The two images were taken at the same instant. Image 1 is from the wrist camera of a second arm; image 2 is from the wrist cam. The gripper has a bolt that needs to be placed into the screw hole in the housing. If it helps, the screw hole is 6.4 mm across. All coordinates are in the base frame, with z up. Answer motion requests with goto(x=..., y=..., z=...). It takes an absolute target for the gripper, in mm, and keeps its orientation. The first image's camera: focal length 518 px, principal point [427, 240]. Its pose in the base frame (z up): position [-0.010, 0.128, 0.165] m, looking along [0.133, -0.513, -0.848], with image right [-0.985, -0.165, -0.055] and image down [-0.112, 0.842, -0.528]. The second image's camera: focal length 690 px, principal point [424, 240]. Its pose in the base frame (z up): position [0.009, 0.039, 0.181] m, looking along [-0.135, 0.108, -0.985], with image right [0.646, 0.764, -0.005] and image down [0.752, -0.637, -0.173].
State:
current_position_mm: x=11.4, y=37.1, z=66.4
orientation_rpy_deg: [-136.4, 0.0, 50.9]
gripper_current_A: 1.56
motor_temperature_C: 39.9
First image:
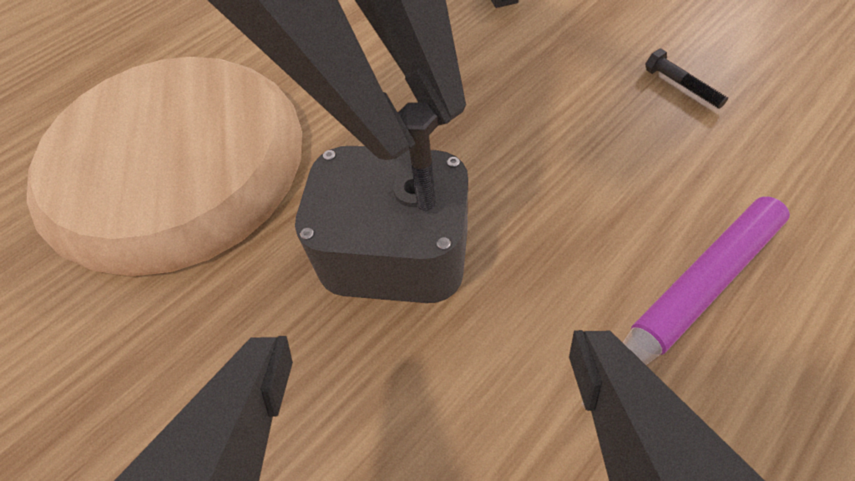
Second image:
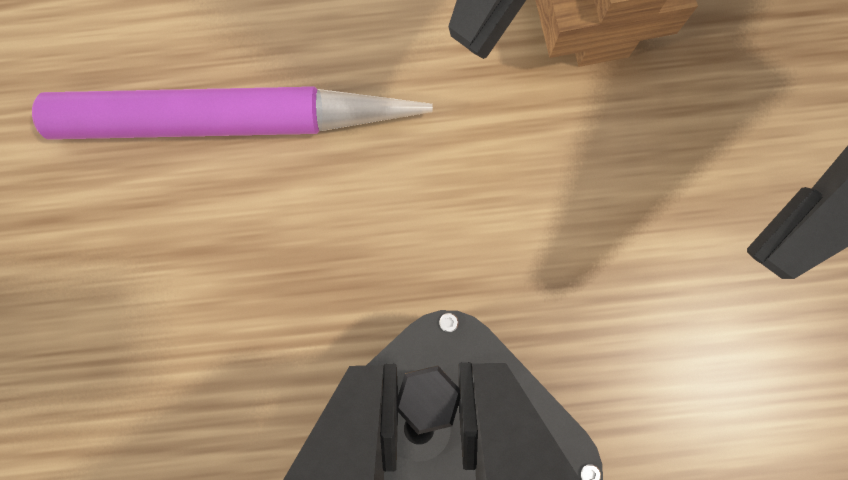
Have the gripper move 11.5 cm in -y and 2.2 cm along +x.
goto(x=33.4, y=-77.9, z=66.4)
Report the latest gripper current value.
1.56 A
